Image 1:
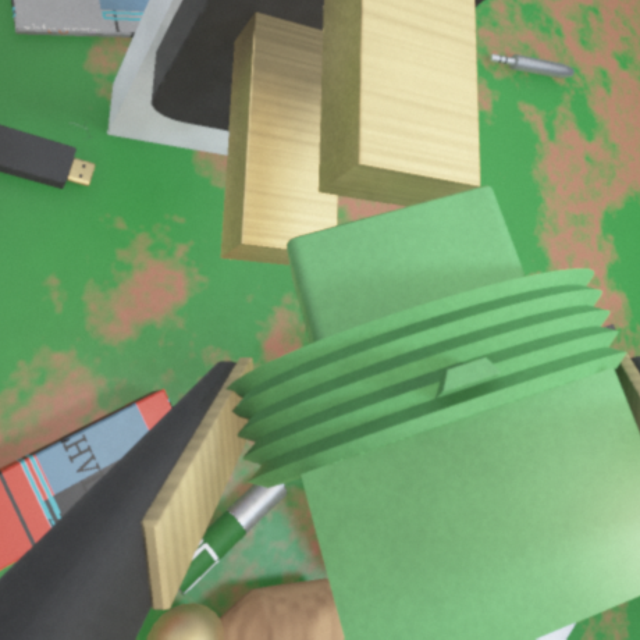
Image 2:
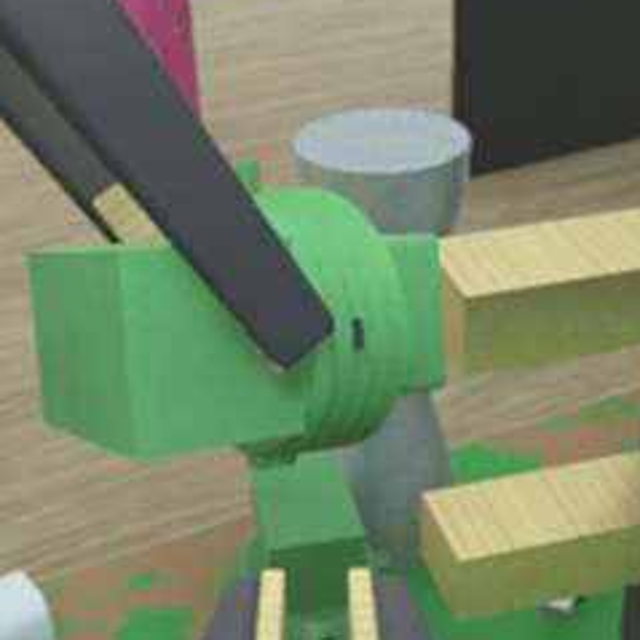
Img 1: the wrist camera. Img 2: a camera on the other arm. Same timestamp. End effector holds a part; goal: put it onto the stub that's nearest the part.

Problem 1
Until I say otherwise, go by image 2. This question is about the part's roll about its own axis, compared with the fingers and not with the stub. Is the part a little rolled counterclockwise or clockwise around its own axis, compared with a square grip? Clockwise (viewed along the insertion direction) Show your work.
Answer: Across its leading end, its midline runs from (387, 235) to (396, 381)
Square in the fingers, that would run from (381, 236) to (401, 381)
So it's rolled about 8° clockwise
Answer: Clockwise

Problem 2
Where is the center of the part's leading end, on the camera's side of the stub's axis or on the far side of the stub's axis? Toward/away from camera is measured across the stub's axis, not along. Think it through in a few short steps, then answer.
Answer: Image 2: leading end at (391, 308), stub at (442, 307)
Image 1: leading end at (386, 237), stub at (398, 189)
Let g be the gap along the axis, d the offset away from image 2's camera, and s the offset downward in image 2
s ≈ -1.2 mm
In image 2 it looks 8.1 mm out along the axis: 0.96 g + 0.3 d = 8.1
In image 1 it looks -1.8 mm across the axis (right is positive): -1.0 d + 0.03 s = -1.8
Solving: g = 7.9 mm, d = 1.8 mm
Answer: Far side

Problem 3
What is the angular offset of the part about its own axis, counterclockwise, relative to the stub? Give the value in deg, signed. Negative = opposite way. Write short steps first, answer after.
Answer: Across its leading end, its midline runs from (387, 235) to (396, 381)
Matched to the stub, that would run from (403, 241) to (380, 372)
So it's rolled about 23° counterclockwise
Answer: 23

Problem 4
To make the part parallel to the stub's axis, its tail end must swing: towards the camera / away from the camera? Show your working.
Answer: If it were straight, the part would be seen about 75° from end-on
It's seen about 57° from end-on
Its tail end leans 75 - 57 = 18° towards the camera, so its leading end points away from the camera
Answer: Away

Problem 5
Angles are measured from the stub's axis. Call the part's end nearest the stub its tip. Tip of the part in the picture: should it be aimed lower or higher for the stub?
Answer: higher

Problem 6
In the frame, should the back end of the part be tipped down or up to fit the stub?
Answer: down
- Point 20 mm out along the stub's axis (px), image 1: (398, 320)
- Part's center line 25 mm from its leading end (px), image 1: (440, 402)
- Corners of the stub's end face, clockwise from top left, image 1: (317, 192), (359, 163), (481, 186), (430, 210)
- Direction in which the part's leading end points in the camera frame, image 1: [-0.32, -0.91, 0.28]
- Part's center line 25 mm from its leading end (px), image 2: (254, 325)
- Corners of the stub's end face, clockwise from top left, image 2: (422, 240), (465, 295), (462, 378), (422, 318)
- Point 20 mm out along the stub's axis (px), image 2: (323, 327)
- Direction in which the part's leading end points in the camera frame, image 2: [0.87, -0.12, 0.48]
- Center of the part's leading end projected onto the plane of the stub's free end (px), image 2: (437, 301)
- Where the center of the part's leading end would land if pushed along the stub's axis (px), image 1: (386, 186)

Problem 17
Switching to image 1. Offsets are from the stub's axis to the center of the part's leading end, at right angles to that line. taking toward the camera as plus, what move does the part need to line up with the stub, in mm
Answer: -1.1 mm

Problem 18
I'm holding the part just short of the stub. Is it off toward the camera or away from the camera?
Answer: It's off toward the camera.
